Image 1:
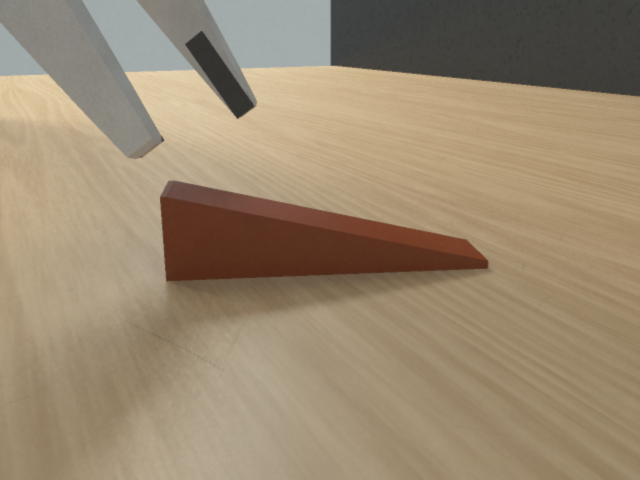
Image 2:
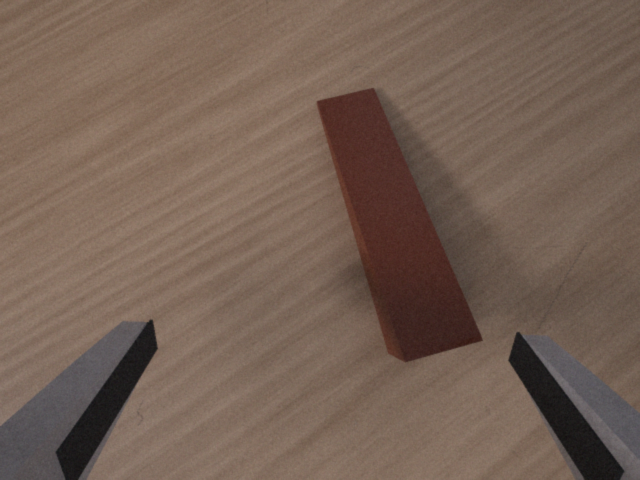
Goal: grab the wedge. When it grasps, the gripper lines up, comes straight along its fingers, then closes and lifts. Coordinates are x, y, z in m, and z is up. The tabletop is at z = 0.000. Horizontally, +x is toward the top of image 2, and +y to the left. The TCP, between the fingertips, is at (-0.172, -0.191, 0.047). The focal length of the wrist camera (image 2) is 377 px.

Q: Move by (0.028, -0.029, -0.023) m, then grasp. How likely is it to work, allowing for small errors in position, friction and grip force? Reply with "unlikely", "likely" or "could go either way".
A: could go either way
